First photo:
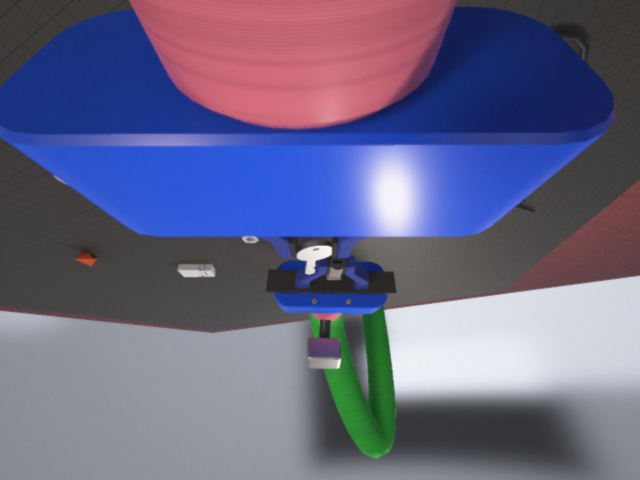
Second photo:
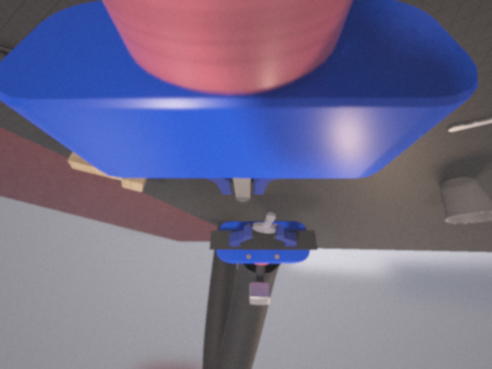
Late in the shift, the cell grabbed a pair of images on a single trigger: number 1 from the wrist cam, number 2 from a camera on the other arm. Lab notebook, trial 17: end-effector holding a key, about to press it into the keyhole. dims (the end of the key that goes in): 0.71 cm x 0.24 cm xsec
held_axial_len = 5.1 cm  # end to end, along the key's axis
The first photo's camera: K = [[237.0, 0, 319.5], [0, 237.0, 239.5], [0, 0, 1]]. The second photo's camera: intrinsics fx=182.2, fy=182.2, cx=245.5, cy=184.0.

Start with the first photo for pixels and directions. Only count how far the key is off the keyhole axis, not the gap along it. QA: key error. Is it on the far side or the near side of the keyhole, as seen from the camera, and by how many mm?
Near side, 15 mm
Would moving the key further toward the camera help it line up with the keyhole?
No
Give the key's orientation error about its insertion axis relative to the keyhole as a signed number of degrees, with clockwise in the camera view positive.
-9.8°
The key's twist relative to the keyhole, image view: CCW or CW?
CCW
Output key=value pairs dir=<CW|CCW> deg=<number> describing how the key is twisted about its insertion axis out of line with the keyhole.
dir=CCW deg=9.8
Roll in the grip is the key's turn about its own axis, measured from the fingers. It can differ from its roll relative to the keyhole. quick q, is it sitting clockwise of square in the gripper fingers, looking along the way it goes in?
no
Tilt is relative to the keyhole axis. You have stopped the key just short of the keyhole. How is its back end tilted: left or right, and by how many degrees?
Right, 4.3°
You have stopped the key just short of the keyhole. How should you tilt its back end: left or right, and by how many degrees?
Left, 4.3°
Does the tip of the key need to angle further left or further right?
Further right
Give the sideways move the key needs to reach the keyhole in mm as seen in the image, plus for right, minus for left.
+20 mm
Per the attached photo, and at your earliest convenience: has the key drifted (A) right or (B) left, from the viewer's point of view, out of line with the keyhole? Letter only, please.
B
